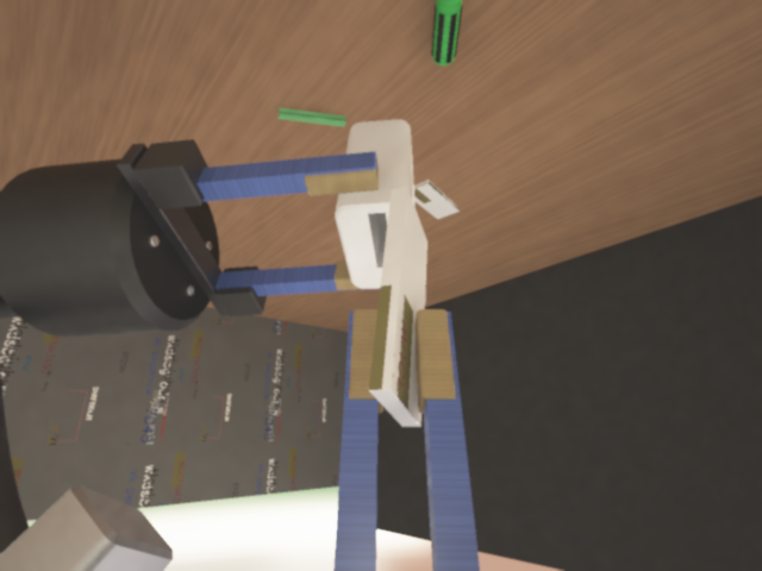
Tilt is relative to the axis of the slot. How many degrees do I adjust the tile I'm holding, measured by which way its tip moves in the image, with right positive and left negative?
-3°
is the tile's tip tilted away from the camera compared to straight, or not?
no
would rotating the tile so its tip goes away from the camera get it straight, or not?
yes
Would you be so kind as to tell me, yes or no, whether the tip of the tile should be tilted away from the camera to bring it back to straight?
Yes
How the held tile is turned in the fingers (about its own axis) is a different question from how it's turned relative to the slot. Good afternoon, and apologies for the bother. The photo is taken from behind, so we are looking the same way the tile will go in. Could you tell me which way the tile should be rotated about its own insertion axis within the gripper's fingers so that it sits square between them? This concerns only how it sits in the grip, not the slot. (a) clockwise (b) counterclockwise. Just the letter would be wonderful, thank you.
a
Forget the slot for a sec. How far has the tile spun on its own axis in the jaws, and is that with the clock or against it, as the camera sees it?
19 degrees against the clock
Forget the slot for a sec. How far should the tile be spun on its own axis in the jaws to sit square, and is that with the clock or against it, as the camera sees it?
19 degrees with the clock
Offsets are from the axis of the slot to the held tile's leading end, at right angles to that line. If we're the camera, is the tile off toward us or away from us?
toward us
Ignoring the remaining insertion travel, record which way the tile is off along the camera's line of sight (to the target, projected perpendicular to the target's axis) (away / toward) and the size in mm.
Toward, 16.0 mm
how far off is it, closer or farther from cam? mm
closer, 16.0 mm
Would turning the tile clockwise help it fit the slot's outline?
Yes.
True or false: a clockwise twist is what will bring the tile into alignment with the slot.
True
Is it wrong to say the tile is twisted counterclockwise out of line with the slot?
No
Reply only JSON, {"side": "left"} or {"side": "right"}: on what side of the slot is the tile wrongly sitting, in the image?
{"side": "right"}
